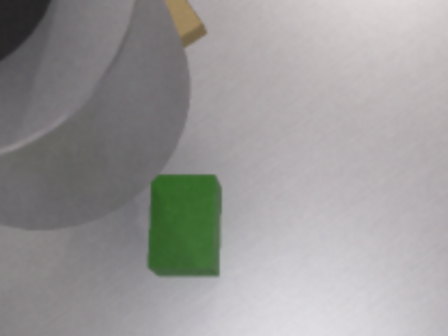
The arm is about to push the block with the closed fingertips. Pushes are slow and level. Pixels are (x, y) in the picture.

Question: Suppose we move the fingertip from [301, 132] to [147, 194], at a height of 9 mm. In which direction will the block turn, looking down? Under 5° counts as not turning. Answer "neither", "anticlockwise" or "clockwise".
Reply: anticlockwise

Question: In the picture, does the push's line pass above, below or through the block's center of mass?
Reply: Above it

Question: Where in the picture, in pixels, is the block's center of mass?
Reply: [186, 226]
